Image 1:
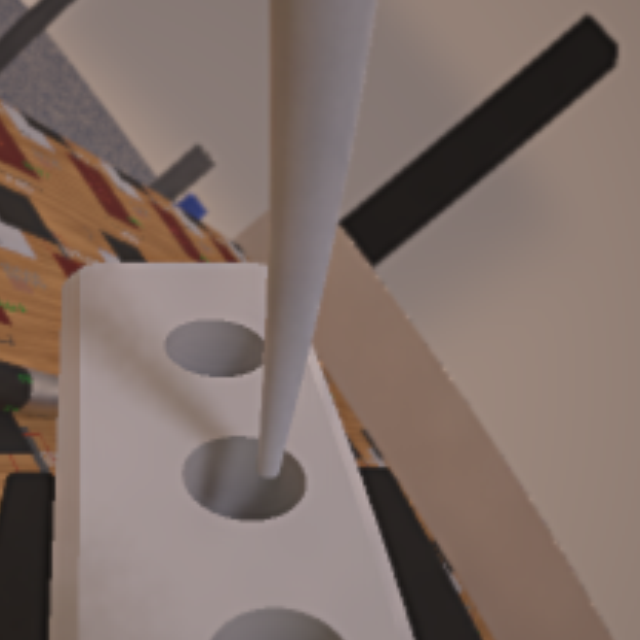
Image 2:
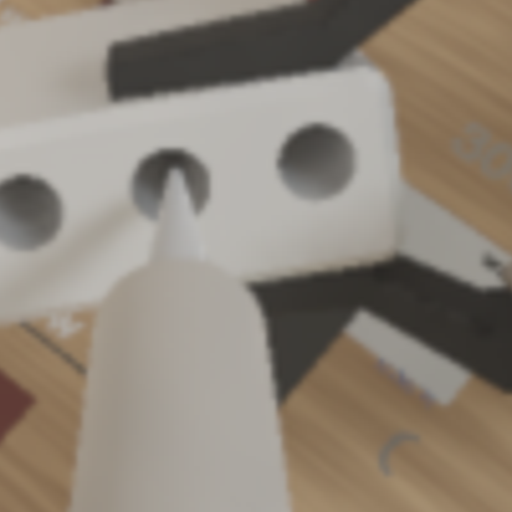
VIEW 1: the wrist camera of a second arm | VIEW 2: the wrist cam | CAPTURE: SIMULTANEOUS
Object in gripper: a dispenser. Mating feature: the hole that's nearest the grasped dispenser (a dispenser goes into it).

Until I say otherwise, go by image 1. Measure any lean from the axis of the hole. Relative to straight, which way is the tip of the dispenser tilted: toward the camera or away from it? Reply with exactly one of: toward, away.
toward
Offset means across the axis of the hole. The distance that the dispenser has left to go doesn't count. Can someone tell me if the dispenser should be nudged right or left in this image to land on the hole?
It should be nudged left.
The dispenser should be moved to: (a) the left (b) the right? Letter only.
a
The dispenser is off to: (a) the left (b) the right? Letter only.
b
